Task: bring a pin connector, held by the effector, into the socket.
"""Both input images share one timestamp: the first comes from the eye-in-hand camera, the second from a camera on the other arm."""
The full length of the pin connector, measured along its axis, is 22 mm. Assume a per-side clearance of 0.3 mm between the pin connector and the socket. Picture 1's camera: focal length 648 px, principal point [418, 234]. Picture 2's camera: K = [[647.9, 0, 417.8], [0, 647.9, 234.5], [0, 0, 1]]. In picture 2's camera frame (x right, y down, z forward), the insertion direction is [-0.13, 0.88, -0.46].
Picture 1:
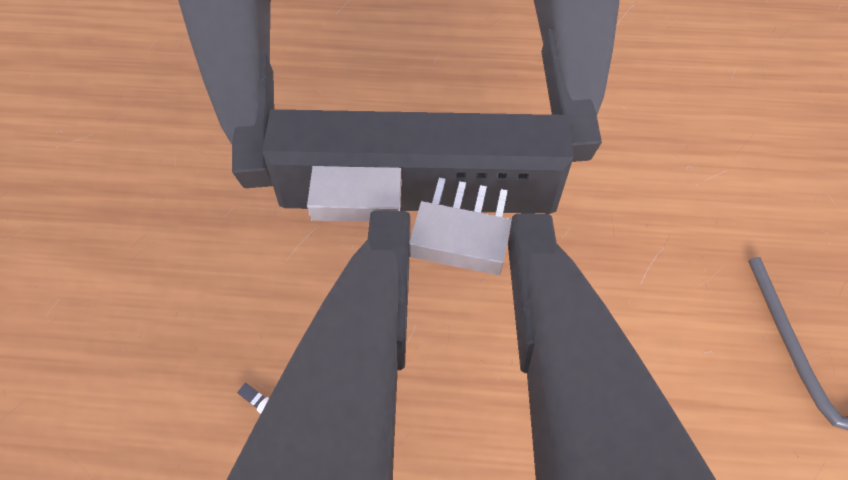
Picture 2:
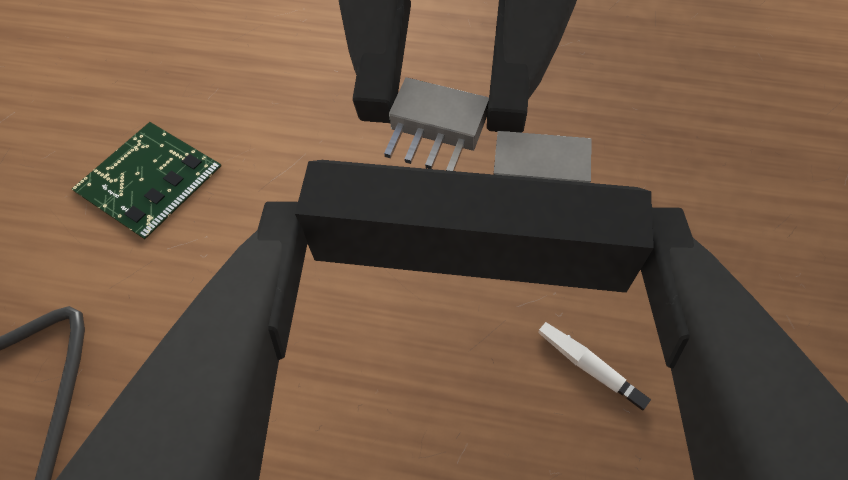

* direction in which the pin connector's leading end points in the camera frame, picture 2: [-0.34, 0.84, -0.43]
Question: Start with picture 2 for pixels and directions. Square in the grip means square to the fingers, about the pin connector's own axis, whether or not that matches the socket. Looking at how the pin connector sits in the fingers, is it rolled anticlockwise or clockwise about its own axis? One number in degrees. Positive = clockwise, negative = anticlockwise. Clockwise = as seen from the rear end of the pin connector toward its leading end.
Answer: 0
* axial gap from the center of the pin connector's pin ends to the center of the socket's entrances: 3.0 mm
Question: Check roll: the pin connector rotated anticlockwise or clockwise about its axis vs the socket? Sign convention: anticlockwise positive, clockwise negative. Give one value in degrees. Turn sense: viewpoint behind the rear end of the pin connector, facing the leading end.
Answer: 0
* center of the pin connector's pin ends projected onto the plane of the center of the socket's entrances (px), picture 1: [472, 176]
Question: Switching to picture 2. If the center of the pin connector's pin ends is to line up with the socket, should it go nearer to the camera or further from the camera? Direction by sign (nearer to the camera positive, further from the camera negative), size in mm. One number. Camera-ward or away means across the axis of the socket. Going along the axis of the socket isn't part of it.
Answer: -0.7
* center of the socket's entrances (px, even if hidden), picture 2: [395, 173]
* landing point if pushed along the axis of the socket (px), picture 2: [416, 175]
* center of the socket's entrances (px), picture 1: [492, 176]
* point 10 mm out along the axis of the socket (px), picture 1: [493, 209]
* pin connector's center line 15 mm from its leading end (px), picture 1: [460, 236]
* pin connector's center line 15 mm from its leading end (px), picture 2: [438, 115]
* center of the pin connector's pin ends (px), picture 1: [472, 186]
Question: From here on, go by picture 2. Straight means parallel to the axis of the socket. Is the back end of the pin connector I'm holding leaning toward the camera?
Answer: Yes.
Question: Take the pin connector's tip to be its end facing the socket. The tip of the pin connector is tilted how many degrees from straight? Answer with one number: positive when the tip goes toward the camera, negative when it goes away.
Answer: -2°
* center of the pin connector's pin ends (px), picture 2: [418, 164]
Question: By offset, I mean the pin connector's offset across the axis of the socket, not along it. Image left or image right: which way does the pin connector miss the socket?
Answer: Image right
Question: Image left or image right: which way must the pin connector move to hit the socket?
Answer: Image left
